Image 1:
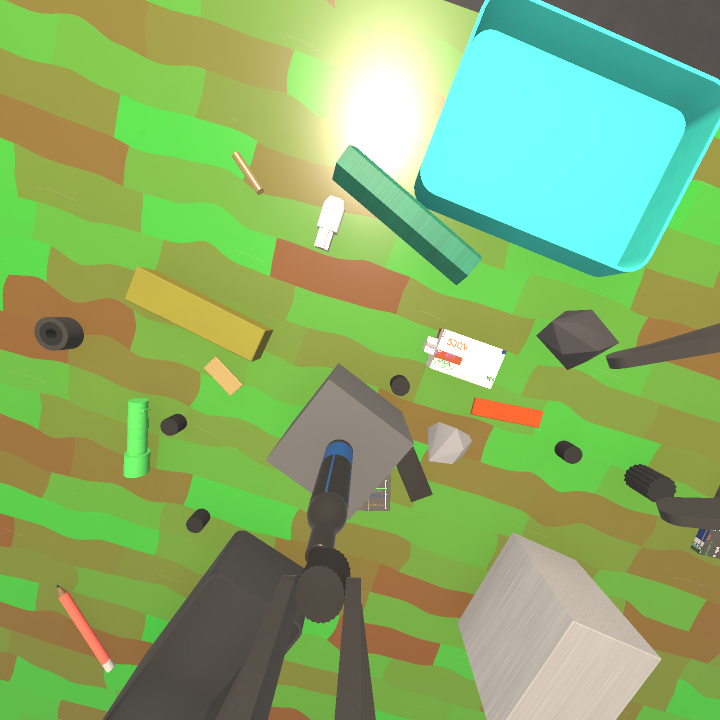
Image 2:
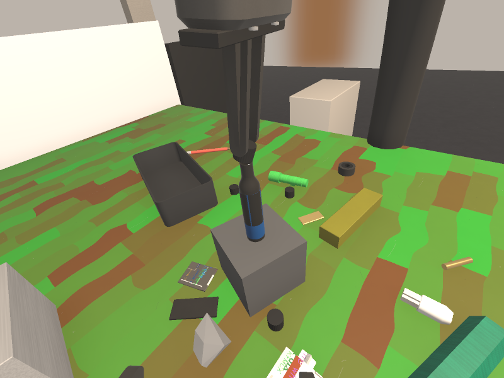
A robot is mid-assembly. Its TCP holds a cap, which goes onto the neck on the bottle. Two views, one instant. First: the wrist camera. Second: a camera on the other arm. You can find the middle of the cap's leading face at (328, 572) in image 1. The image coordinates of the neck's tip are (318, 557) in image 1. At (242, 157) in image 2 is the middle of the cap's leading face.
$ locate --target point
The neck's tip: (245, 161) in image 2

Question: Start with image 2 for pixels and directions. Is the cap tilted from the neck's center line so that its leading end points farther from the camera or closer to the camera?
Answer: farther
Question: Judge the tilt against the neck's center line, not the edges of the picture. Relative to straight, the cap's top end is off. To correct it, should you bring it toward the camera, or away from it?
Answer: away
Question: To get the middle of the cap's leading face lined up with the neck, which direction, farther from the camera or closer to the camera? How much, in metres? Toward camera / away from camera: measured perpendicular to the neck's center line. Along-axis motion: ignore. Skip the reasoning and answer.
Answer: 0.004 m farther
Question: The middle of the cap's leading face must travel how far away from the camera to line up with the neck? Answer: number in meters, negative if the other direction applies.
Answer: 0.004
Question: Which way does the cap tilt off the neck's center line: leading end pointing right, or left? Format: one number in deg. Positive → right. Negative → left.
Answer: -19.4
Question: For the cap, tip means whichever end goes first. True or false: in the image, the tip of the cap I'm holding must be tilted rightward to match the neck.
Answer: True
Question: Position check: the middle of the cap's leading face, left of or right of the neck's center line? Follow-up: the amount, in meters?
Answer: 0.002 m left
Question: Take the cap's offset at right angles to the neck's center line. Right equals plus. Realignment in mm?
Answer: 2 mm
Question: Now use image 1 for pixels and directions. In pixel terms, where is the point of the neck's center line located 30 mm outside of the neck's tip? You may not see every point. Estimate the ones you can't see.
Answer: (301, 645)
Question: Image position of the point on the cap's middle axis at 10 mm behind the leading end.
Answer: (321, 588)
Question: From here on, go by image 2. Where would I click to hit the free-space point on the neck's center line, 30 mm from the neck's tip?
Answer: (241, 127)
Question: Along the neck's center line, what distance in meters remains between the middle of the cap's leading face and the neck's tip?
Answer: 0.006 m
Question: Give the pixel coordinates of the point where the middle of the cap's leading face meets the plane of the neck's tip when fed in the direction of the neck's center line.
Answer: (243, 164)
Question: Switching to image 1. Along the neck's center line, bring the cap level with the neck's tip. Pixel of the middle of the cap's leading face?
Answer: (330, 557)
